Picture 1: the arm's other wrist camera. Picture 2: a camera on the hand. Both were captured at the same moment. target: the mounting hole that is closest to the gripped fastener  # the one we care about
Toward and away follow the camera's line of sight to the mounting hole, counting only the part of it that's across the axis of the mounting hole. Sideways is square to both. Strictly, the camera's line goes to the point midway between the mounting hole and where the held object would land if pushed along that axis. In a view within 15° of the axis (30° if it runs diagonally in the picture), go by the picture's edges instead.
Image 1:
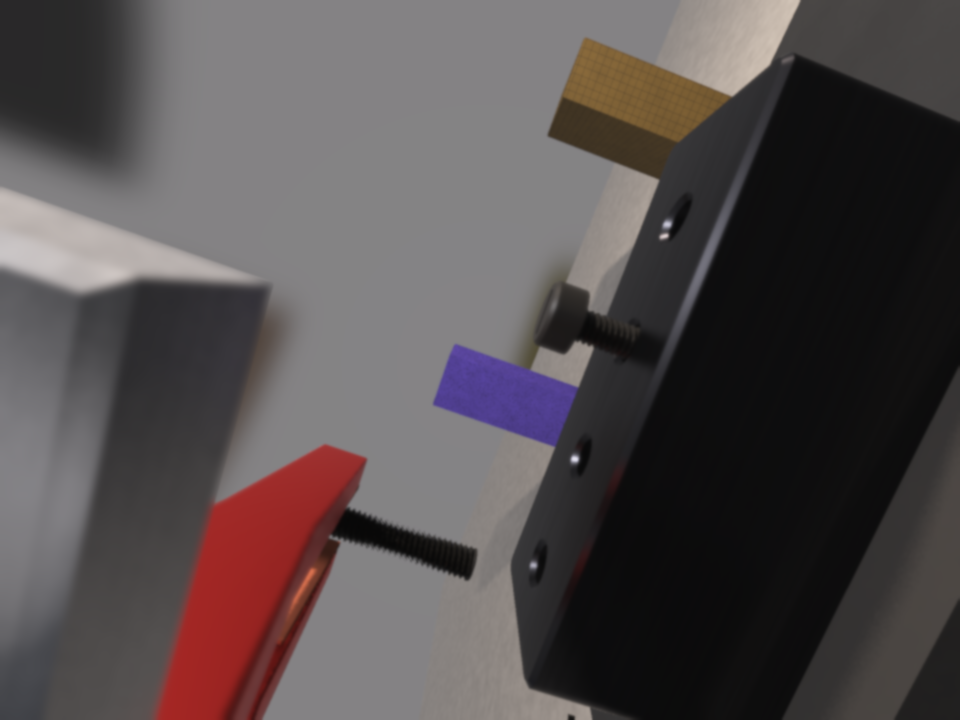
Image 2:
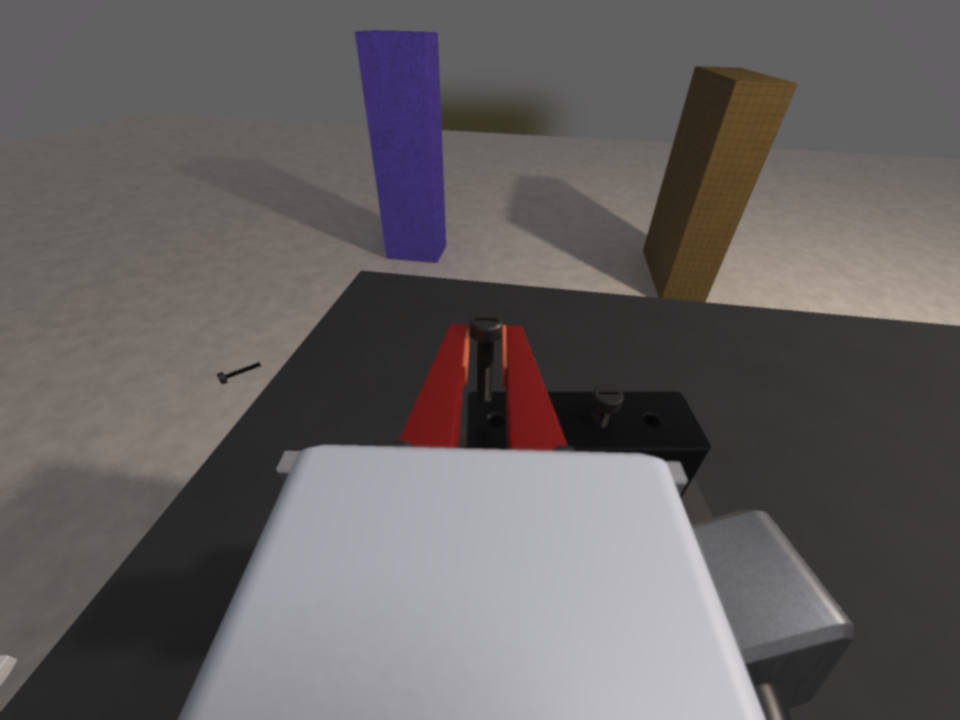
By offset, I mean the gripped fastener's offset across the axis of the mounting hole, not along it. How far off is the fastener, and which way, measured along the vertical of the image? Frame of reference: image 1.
3.6 mm toward the bottom
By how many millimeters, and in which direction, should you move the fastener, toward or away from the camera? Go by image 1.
4.4 mm toward the camera
